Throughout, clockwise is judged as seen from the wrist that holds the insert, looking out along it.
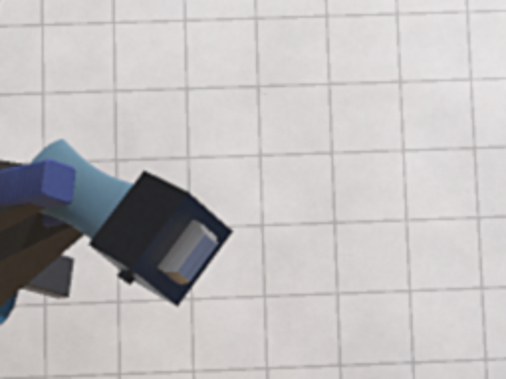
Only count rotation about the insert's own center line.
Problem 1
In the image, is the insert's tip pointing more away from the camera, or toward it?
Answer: Toward
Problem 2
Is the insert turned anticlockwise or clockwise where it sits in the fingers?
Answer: Anticlockwise
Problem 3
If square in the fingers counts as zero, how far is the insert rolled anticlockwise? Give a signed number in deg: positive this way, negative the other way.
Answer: +18.3
